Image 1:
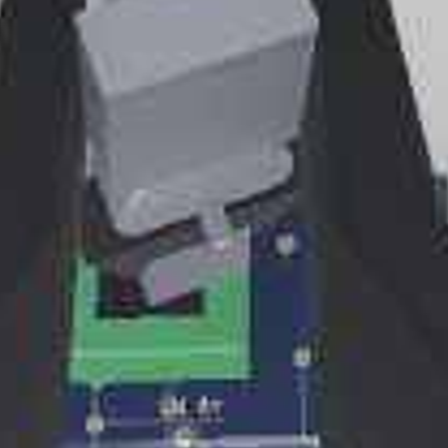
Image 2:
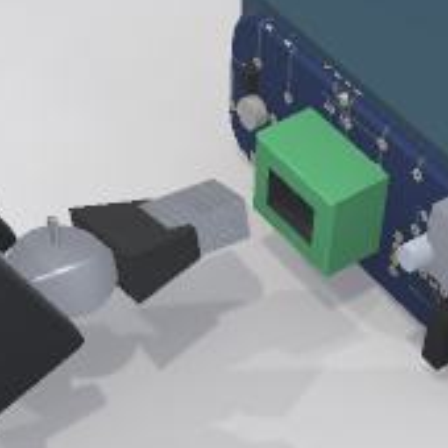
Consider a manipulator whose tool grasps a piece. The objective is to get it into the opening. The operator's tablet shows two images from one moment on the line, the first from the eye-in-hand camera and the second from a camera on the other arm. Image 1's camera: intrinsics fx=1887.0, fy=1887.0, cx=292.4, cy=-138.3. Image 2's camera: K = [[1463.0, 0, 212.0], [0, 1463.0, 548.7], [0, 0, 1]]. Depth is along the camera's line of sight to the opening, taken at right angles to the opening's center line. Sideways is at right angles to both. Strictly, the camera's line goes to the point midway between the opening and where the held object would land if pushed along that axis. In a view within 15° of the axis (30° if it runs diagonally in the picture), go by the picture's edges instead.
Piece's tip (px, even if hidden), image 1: x=187, y=261
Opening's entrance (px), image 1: x=151, y=281
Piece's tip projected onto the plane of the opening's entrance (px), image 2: x=272, y=187
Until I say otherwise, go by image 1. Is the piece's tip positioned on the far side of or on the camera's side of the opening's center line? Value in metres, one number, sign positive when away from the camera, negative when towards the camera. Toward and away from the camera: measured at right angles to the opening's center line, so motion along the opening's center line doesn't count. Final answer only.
-0.002
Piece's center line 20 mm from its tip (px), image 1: x=190, y=178
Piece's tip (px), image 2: x=232, y=207
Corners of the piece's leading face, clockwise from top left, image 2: x=215, y=179, x=244, y=198, x=250, y=235, x=220, y=215
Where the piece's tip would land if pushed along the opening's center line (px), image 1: x=195, y=283
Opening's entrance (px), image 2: x=290, y=206
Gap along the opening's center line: 0.006 m
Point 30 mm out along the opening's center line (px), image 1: x=100, y=159
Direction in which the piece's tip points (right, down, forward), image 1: [-0.06, 0.49, 0.87]
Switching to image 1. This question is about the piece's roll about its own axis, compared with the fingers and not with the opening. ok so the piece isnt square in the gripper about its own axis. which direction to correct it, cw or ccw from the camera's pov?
cw
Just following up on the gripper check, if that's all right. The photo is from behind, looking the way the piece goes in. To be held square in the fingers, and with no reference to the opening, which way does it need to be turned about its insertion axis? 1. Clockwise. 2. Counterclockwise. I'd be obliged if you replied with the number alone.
1
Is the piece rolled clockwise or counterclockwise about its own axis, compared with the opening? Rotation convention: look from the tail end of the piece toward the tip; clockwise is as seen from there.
Counterclockwise
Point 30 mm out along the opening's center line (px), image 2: x=94, y=304
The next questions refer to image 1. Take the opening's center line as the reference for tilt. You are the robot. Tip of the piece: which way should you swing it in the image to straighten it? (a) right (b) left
a
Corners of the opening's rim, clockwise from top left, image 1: x=97, y=248, x=205, y=244, x=205, y=315, x=95, y=319
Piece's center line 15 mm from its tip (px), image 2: x=128, y=245
